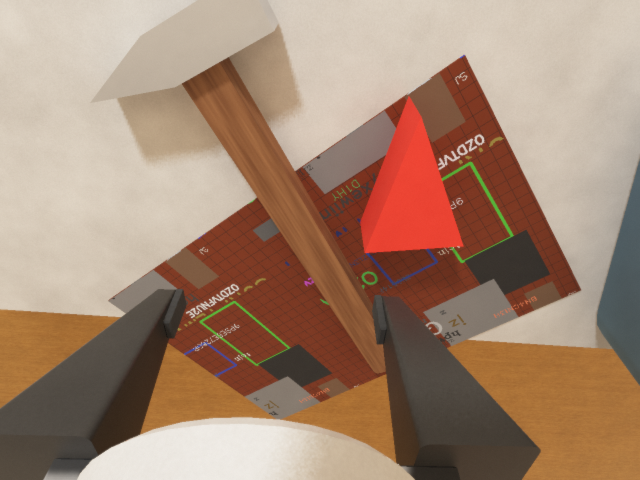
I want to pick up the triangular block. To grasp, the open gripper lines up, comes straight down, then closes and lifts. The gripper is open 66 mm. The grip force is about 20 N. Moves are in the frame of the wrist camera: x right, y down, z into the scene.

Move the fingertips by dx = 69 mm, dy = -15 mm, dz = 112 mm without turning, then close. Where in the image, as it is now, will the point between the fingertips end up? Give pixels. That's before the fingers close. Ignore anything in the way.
(407, 249)

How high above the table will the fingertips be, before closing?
21 mm

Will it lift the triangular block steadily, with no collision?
No
